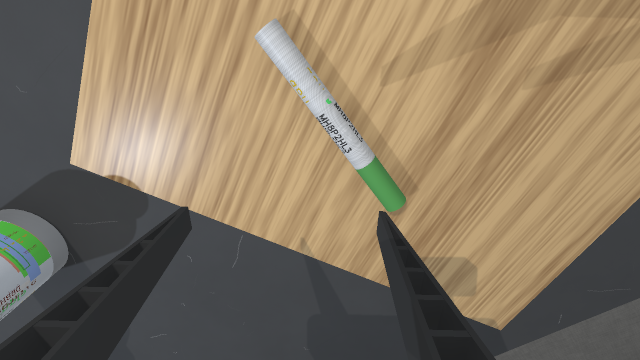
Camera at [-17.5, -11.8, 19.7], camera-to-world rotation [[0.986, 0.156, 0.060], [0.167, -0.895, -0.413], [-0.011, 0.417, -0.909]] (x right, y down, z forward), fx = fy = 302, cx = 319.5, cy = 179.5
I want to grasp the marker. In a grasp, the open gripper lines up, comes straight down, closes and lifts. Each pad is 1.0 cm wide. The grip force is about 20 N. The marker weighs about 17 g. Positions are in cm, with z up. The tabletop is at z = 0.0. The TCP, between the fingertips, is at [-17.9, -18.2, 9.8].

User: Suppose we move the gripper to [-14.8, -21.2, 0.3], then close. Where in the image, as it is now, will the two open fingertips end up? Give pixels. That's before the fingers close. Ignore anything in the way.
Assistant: [287, 188] and [387, 190]

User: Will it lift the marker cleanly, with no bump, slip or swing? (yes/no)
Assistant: no

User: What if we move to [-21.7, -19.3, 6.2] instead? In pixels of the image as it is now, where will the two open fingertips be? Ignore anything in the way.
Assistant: [143, 187] and [287, 190]

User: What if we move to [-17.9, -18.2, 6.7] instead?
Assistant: [216, 182] and [367, 186]

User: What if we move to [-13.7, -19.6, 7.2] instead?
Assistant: [299, 225] and [446, 228]
